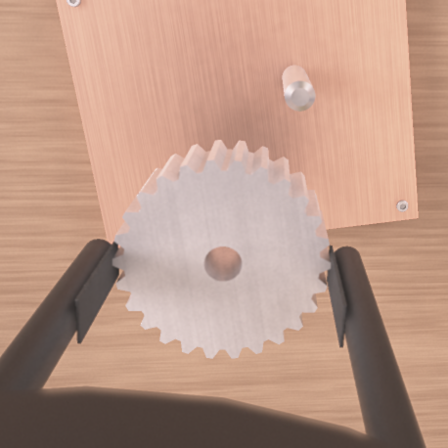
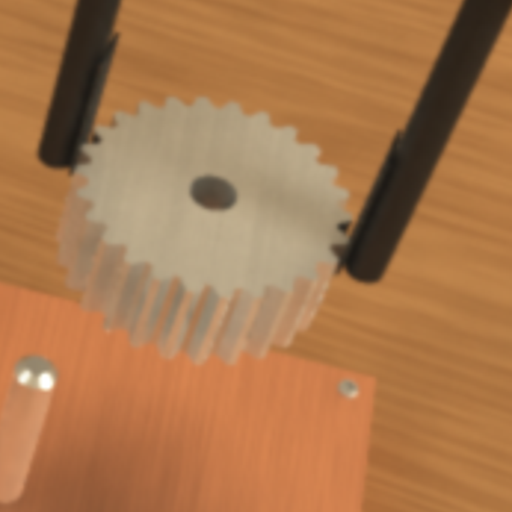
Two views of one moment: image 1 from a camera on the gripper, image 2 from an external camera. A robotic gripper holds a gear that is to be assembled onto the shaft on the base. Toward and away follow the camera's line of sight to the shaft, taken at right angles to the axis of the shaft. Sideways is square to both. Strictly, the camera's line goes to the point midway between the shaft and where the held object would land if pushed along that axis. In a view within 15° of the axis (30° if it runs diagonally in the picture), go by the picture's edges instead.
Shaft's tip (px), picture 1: (300, 97)
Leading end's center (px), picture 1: (229, 232)
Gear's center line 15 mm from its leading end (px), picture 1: (224, 255)
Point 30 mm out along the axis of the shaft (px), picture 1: (306, 120)
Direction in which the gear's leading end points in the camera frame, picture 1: [-0.07, -0.26, 0.96]
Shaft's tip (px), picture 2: (37, 366)
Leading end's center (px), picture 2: (188, 261)
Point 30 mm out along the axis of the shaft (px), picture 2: (68, 262)
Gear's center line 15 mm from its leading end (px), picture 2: (207, 209)
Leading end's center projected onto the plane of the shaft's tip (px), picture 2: (186, 265)
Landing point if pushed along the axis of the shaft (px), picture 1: (229, 230)
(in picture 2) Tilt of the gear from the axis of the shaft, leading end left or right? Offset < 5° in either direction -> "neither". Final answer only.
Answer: neither
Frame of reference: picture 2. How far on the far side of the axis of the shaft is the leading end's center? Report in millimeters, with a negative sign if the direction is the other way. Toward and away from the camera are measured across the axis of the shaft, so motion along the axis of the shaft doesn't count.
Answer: +35.7
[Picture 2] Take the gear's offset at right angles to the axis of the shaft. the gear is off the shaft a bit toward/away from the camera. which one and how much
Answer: away, 35.7 mm
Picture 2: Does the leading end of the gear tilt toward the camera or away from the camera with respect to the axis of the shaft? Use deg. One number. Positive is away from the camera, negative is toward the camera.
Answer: 0
